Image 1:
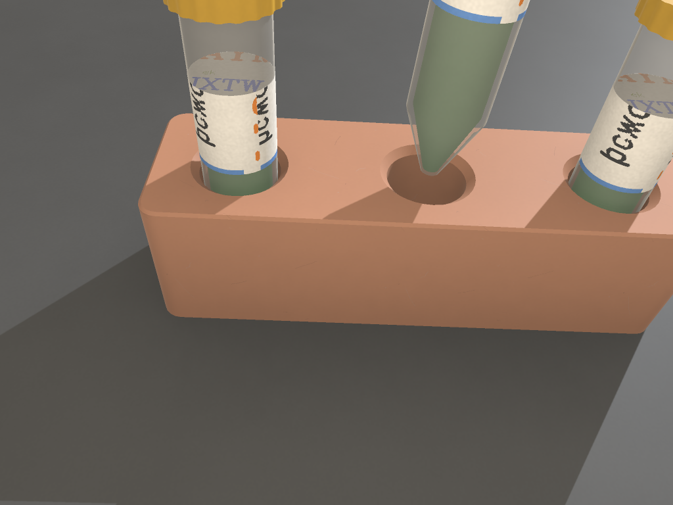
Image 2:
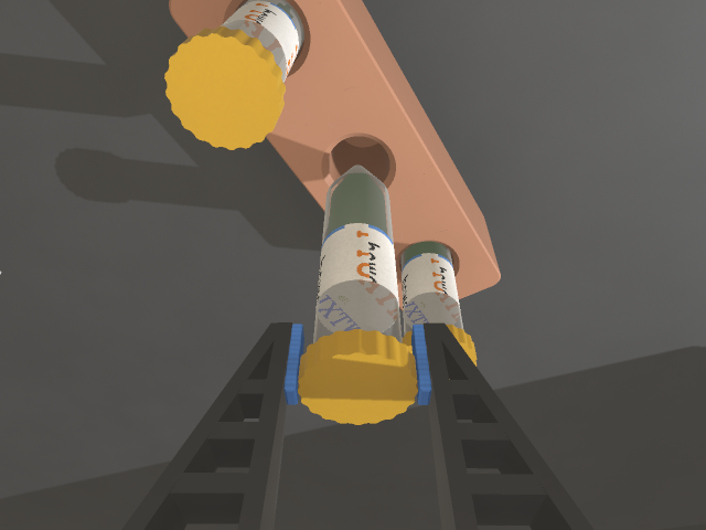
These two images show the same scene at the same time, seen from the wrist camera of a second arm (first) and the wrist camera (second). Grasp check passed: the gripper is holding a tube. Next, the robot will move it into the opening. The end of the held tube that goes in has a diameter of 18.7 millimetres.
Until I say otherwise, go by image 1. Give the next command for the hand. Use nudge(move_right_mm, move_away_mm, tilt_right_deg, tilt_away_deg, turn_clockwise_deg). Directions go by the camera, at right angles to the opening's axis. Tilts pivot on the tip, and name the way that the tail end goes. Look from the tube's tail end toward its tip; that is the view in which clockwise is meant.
nudge(-0.3, 0.3, -3, -2, 0)
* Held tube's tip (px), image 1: (429, 169)
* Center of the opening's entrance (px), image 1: (427, 172)
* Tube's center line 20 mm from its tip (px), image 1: (450, 98)
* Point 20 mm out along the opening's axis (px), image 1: (443, 102)
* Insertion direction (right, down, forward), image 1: [-0.05, 0.68, 0.73]
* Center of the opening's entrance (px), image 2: (358, 168)
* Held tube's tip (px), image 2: (357, 171)
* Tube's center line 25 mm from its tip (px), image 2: (357, 216)
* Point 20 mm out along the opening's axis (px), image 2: (355, 200)
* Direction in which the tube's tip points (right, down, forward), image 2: [0.01, -0.65, 0.76]
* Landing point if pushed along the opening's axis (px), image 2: (357, 169)
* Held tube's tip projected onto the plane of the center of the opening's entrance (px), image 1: (428, 174)
